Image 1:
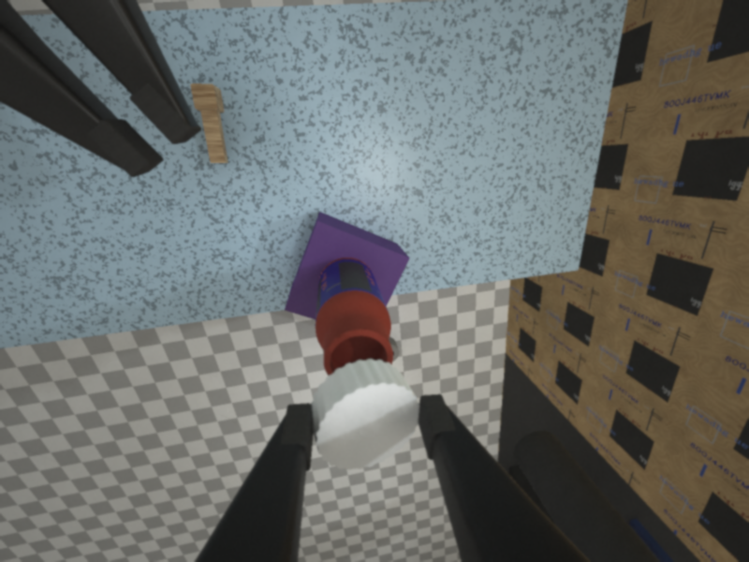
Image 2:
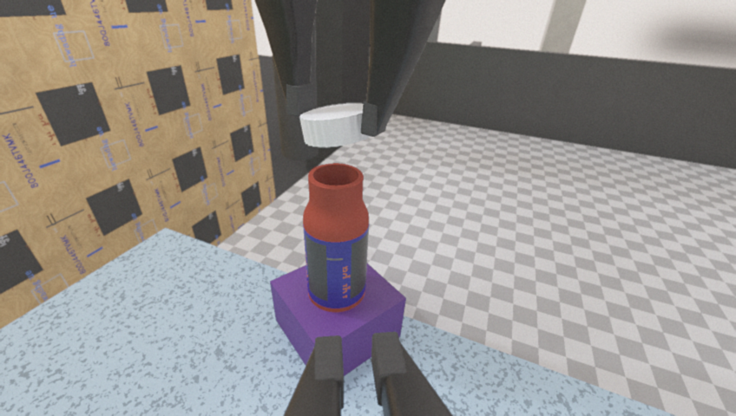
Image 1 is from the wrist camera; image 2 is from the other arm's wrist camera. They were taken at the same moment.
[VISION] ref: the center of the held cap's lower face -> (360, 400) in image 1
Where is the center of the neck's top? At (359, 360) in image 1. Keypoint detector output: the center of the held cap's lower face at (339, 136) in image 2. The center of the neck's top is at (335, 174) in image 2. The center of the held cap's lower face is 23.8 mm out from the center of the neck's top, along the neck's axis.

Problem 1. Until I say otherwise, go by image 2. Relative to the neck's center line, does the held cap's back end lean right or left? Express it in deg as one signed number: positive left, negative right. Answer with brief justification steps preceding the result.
Leading end at (339, 136)
10 mm back along its center line: (336, 117)
If it were straight, that would be at (339, 118)
The difference has a component of 2.8 px left
At about 1.87 px/mm, that's 2.8 / 1.87 = 1.5 mm
Its back end leans asin(1.5 / 10) = 9° that way, so its leading end points right
Final answer: 9
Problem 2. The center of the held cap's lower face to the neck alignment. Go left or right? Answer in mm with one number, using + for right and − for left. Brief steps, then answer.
Leading end at (339, 136), neck at (335, 174)
Gap along the axis ≈ 23.8 mm
Pushed straight on, it lands at (339, 174)
Its miss has a component of 3.8 px right
Scale that way ≈ 1.71 px/mm
Offset = 3.8 / 1.71 = 2.2 mm
Final answer: -2.2
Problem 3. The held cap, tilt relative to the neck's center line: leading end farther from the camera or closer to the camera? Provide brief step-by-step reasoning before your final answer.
If it were straight, the held cap would be seen about 69° from end-on
It's seen about 76° from end-on
Its back end leans 76 - 69 = 7° farther from the camera, so its leading end points closer to the camera
Final answer: closer
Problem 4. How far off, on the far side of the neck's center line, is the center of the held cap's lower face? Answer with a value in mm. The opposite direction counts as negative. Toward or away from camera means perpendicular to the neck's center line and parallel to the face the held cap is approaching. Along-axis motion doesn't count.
0.0
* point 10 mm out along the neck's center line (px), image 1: (361, 375)
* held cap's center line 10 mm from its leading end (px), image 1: (367, 420)
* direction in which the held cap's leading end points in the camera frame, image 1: [-0.32, -0.36, 0.88]
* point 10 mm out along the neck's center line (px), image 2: (335, 159)
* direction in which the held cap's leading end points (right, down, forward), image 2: [0.12, 0.89, 0.44]
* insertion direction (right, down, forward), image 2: [-0.04, 0.84, 0.53]
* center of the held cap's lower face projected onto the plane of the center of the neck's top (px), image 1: (355, 363)
